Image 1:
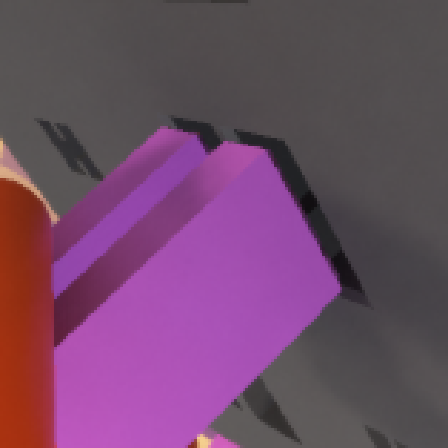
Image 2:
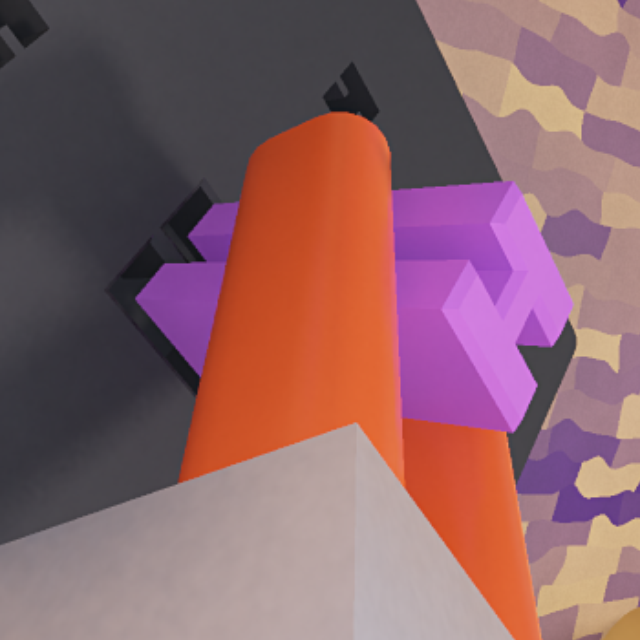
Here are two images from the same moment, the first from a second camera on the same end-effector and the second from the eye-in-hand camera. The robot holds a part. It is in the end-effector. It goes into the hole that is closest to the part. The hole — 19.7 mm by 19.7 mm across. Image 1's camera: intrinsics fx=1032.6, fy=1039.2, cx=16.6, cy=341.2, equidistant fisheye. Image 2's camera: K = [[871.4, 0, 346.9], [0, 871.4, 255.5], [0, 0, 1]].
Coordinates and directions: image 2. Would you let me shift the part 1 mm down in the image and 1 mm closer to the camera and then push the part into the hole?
No. That move goes the wrong way. Move the part 1 mm up in the image and 1 mm closer to the camera. Then slide it straight in.
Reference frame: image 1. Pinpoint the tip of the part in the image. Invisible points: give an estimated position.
x=256, y=199
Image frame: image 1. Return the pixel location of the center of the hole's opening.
x=263, y=207
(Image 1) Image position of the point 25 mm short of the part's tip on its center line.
x=77, y=371
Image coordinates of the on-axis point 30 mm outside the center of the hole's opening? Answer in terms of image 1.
x=49, y=415
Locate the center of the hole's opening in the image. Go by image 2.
x=202, y=290
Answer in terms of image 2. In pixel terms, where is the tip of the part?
x=208, y=297
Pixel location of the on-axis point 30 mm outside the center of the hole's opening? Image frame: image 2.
x=378, y=292
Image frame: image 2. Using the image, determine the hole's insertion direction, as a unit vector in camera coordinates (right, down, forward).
[-0.75, 0.02, 0.66]
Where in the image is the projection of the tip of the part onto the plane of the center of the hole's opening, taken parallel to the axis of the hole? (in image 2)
x=207, y=297
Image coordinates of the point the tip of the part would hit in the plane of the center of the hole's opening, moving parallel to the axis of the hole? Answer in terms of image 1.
x=257, y=198
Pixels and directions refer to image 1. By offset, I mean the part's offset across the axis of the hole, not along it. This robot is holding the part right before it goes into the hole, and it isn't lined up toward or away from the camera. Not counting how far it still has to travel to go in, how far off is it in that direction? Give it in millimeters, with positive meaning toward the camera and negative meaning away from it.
+1 mm
